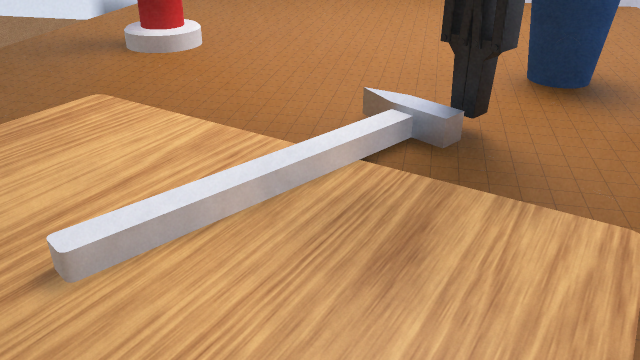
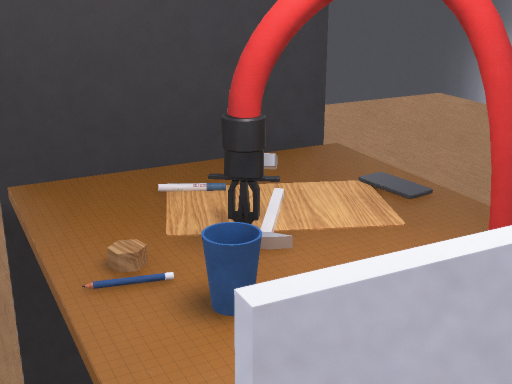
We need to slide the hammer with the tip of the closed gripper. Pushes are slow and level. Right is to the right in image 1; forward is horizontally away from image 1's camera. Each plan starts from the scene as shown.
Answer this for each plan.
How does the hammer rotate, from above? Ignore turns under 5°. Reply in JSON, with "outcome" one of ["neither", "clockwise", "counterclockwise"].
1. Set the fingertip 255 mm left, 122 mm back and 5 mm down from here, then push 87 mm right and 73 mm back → {"outcome": "counterclockwise"}
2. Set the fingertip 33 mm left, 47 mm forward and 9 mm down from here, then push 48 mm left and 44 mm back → {"outcome": "counterclockwise"}
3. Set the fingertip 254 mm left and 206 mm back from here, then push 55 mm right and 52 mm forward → {"outcome": "neither"}
